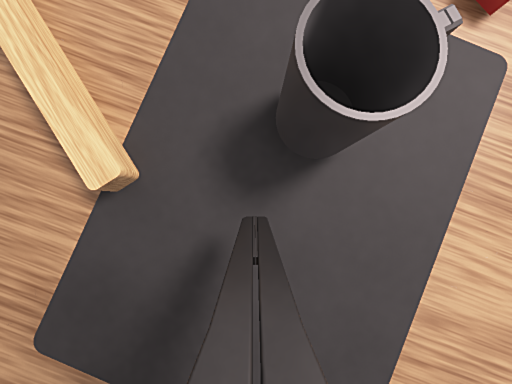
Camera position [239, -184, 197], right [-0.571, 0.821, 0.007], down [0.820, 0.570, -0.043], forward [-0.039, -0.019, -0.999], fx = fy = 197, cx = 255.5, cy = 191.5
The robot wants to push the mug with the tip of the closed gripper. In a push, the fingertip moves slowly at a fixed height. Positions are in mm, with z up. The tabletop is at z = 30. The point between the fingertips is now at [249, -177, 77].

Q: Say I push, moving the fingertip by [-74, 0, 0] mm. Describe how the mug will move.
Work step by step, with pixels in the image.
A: The push goes from [254, 220] to [322, 121].
In the image, it goes mostly up.
The center of mass is at [339, 93]. Projected to the push's height, it's at [347, 83].
The push's line passes through the center of mass.
Pushing up, through the center of mass, slides it with almost no turn.
Answer: It slides along with almost no turn.

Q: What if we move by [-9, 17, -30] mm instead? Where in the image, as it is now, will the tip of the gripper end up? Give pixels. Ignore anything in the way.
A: [279, 218]

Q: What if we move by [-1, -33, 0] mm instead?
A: [212, 187]
